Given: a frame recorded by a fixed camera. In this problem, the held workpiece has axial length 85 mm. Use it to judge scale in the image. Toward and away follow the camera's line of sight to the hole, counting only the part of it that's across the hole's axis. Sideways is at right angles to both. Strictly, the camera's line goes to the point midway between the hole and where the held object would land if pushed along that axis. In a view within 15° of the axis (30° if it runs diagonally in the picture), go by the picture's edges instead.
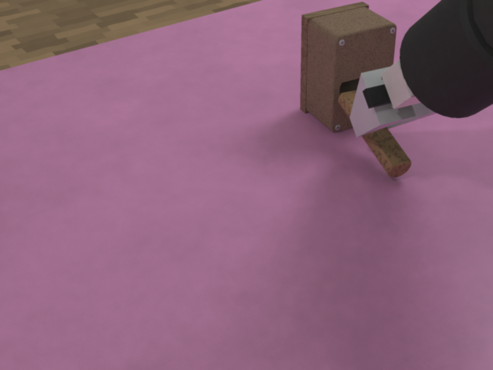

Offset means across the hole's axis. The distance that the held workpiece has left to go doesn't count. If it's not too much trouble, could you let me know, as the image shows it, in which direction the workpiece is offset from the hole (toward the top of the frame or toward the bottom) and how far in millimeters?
Toward the bottom of the frame, 6.1 mm
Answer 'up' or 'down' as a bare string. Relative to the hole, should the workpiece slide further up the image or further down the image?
up
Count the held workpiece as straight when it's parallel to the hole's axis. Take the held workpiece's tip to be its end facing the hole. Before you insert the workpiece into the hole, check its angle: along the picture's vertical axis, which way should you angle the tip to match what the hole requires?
Down
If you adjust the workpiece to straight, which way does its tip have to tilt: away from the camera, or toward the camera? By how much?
Away from the camera, 8.4 degrees
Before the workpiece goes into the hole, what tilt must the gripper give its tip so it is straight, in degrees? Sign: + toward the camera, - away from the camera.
-8.4°
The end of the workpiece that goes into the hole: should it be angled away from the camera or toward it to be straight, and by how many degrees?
Away from the camera, 8.4°
